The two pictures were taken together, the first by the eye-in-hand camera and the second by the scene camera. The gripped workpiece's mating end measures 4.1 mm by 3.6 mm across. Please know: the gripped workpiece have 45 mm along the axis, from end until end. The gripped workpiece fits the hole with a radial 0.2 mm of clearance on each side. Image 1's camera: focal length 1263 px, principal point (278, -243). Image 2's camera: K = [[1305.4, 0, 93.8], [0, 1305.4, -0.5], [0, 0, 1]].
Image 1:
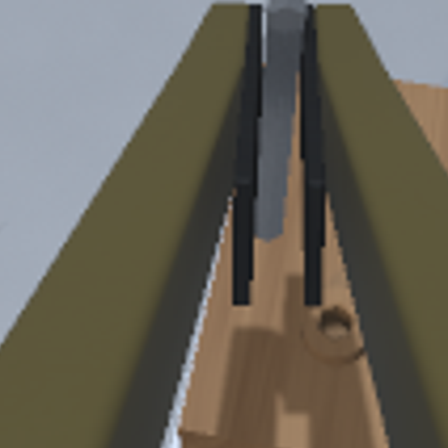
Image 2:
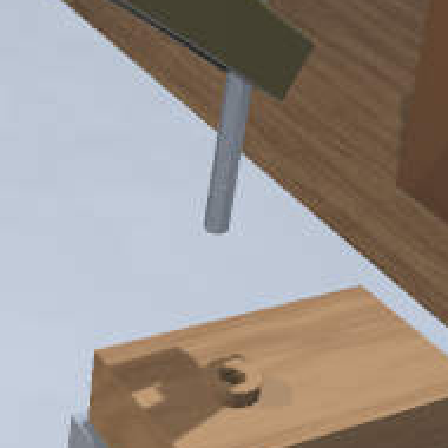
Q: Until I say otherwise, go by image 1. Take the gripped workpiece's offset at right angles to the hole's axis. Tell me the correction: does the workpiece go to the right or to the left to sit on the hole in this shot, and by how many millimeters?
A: To the right, 9 millimeters
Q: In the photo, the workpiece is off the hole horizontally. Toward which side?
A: The left side
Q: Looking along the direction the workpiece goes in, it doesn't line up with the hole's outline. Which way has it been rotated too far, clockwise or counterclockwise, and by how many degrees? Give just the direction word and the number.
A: counterclockwise 10
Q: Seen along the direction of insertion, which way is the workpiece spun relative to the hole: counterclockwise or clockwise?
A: It's spun counterclockwise.
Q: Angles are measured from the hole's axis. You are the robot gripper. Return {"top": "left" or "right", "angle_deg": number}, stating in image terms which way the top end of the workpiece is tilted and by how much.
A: {"top": "right", "angle_deg": 2}
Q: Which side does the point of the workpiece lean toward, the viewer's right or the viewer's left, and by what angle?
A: The viewer's left, 2°
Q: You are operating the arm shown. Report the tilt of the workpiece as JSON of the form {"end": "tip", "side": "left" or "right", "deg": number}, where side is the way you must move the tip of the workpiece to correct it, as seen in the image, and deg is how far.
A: {"end": "tip", "side": "right", "deg": 2}
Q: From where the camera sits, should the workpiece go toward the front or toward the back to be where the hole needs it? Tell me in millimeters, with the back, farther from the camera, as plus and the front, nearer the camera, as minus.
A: -1 mm
